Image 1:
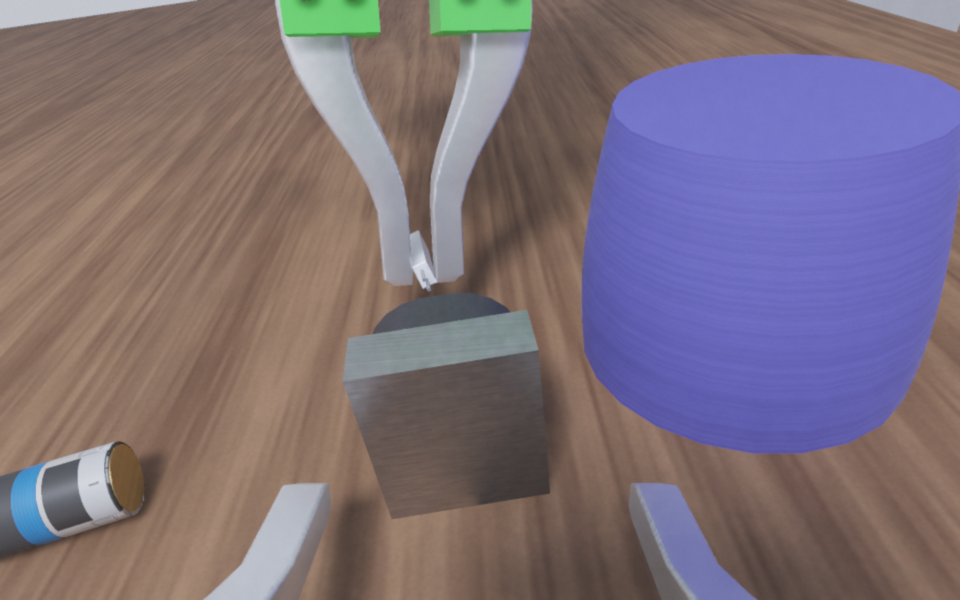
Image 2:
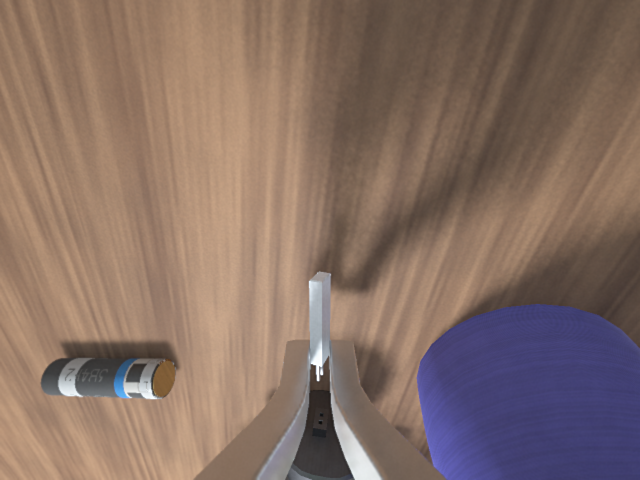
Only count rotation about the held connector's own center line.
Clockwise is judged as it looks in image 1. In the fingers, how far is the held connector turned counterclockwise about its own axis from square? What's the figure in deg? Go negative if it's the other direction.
+22.4
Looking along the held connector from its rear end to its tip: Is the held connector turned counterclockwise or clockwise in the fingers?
clockwise
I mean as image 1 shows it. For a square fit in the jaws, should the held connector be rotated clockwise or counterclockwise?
clockwise
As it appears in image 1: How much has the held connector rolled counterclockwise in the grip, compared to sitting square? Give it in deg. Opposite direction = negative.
+22.4
